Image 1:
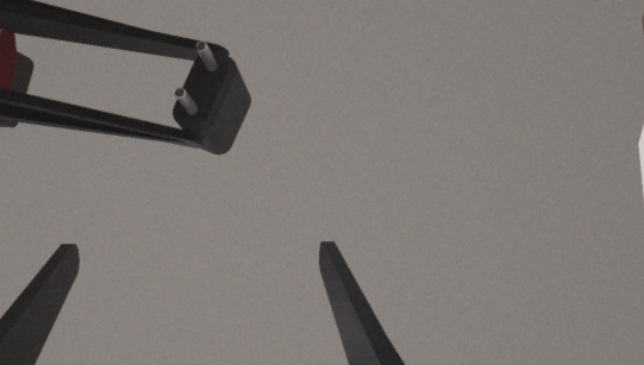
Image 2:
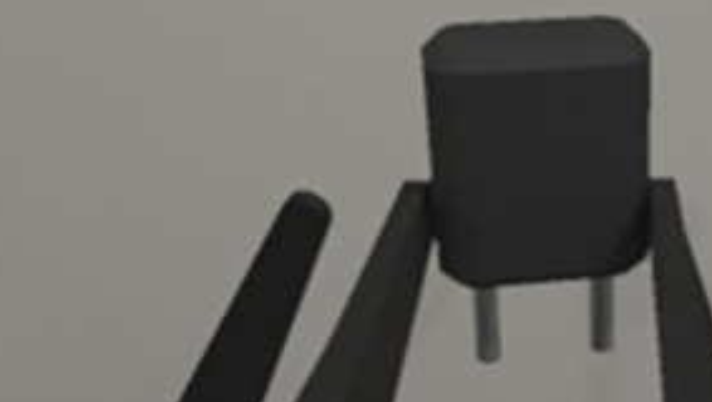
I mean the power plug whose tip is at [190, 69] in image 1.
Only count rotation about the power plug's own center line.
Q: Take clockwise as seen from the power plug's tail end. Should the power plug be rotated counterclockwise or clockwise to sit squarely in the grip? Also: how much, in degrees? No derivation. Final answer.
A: clockwise, 9°
